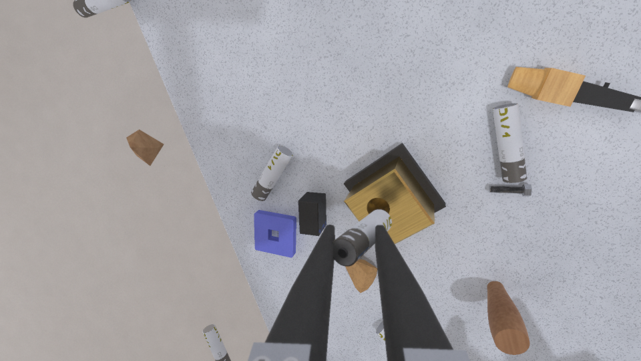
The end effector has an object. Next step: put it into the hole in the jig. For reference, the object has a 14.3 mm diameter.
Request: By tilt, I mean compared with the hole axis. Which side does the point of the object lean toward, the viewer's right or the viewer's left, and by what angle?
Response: The viewer's right, 14°

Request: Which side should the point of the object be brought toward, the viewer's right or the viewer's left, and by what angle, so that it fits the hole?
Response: The viewer's left, 14°

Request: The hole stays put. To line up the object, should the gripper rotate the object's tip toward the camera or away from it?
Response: Rotate the tip 2° toward the camera.

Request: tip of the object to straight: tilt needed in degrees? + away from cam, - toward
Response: -2°

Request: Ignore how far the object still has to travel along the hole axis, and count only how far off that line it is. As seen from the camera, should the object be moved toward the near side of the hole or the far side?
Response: far

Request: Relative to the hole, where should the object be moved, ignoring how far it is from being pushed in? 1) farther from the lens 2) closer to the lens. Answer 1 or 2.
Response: 1

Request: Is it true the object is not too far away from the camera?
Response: Yes

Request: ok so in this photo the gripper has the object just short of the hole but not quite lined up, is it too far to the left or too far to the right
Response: too far to the right
